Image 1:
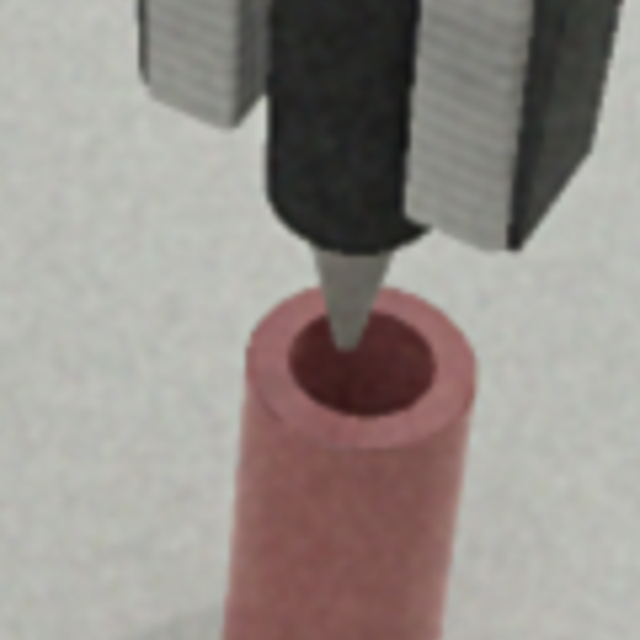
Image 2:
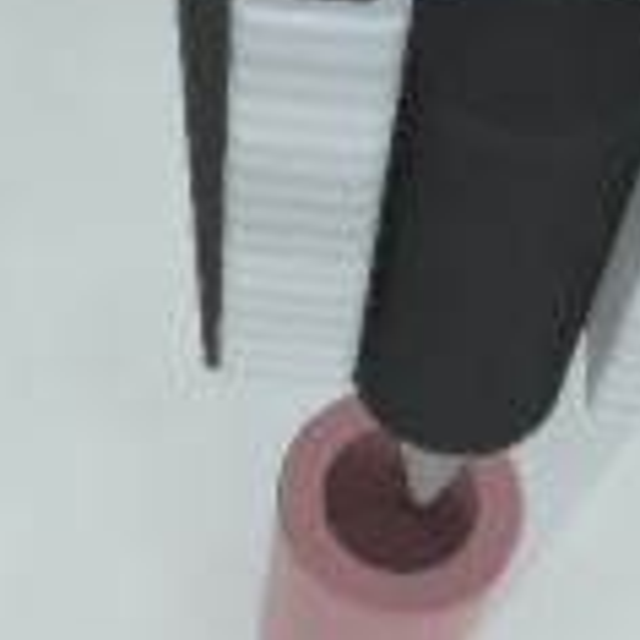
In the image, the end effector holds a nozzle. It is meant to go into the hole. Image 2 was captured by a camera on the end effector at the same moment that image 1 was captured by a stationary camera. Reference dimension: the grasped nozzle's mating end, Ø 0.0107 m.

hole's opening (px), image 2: (400, 498)
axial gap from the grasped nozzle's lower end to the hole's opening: 1.9 mm
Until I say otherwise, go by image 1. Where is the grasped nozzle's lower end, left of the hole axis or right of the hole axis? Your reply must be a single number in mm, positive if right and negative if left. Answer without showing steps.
-1.7
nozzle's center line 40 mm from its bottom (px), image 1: (366, 38)
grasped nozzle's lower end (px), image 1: (346, 341)
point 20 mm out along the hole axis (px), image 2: (430, 403)
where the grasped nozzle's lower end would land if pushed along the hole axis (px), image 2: (421, 499)
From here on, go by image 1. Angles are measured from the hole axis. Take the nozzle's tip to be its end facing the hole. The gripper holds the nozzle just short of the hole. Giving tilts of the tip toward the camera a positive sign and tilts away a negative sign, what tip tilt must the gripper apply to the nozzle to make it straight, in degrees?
+5°
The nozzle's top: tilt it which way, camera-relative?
Away from the camera.
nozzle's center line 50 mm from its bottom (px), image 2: (515, 125)
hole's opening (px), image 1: (362, 362)
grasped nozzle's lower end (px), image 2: (423, 491)
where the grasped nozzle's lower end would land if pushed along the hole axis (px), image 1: (345, 355)
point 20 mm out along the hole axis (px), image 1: (379, 204)
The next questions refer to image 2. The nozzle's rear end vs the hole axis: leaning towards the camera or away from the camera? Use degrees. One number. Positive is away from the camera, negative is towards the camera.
+5
